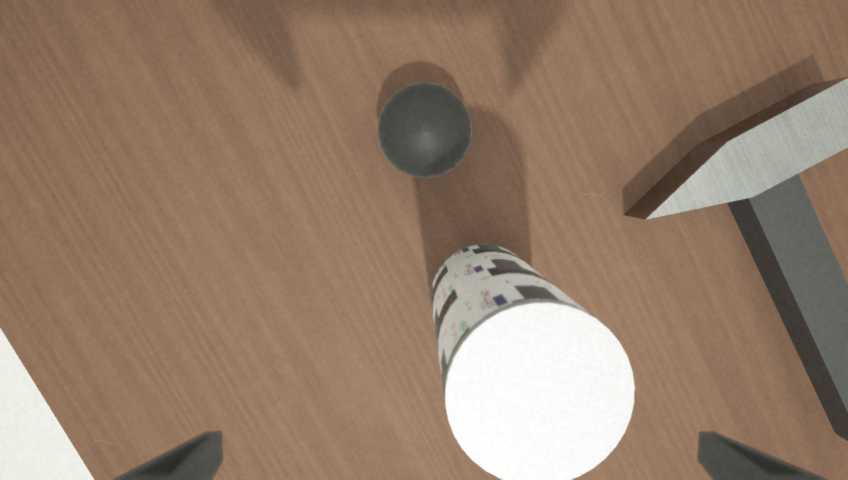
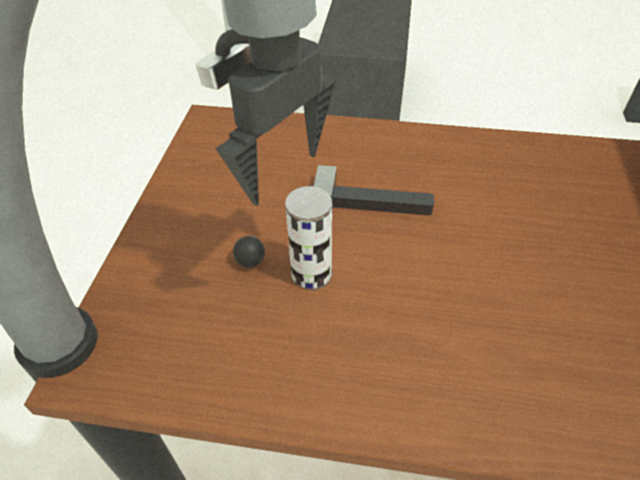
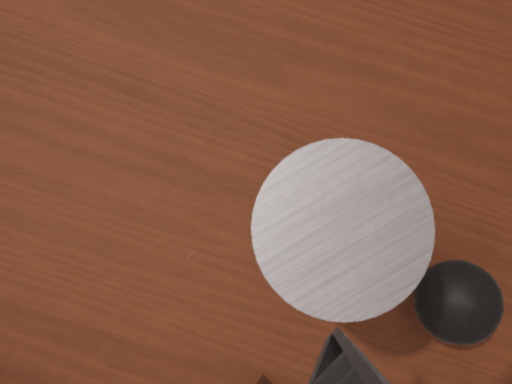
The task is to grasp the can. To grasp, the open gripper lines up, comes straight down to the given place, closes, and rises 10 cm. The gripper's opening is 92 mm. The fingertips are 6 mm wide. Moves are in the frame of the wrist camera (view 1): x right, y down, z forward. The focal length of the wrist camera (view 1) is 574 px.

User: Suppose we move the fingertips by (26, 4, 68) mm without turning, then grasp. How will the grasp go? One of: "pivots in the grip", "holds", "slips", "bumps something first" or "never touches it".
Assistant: holds
